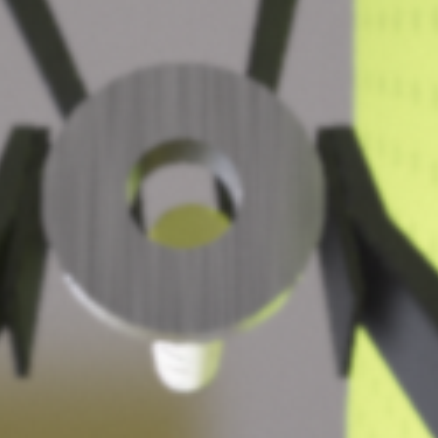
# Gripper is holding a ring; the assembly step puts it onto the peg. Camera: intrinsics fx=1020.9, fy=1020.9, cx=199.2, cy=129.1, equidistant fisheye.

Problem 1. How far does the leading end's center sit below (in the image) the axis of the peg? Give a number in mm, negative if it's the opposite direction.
-2

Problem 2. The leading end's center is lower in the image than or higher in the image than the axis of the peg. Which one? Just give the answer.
higher

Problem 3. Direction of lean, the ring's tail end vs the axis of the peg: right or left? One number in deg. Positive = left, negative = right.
0.0

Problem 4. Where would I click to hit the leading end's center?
[183, 214]

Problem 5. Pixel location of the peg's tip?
[191, 244]

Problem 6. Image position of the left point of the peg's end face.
[153, 244]

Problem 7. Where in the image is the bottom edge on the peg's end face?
[191, 282]

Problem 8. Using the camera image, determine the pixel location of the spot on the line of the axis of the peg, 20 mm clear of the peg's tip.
[193, 211]

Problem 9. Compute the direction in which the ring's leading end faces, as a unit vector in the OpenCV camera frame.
[-0.02, 0.35, 0.94]

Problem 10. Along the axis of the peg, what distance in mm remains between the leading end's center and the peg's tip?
Hard to tell from nearly end-on: about 4 to 22 mm. A side view would settle it.

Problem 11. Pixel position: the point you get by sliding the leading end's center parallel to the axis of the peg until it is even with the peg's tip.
[183, 230]

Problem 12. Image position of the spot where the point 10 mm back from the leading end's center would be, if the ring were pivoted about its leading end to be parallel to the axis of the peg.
[183, 196]
